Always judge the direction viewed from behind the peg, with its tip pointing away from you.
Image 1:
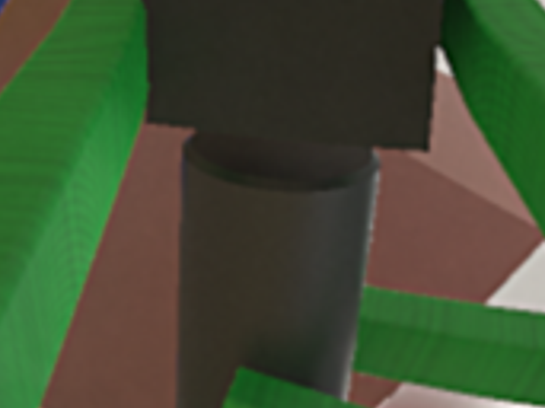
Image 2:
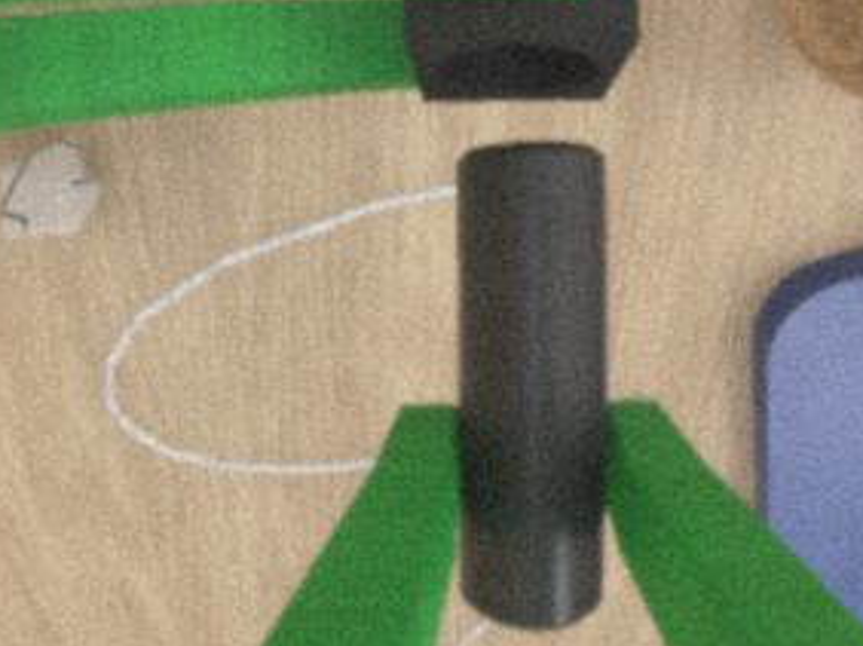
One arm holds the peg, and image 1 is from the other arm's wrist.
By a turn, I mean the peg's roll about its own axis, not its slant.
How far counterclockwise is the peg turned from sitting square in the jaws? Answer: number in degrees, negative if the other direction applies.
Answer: -5
